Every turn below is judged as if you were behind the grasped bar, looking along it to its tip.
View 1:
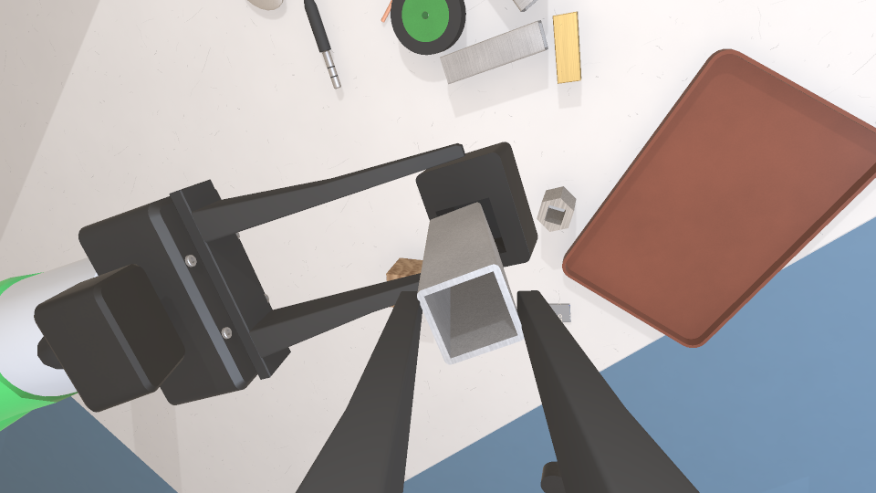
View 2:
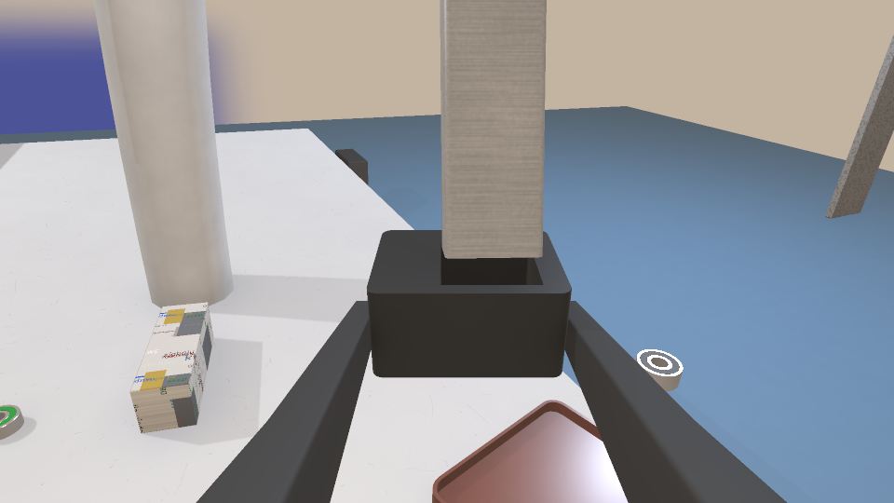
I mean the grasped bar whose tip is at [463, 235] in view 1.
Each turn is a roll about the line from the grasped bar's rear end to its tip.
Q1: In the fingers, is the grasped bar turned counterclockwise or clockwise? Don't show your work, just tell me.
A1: Counterclockwise
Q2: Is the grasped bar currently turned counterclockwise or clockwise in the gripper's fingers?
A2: Counterclockwise
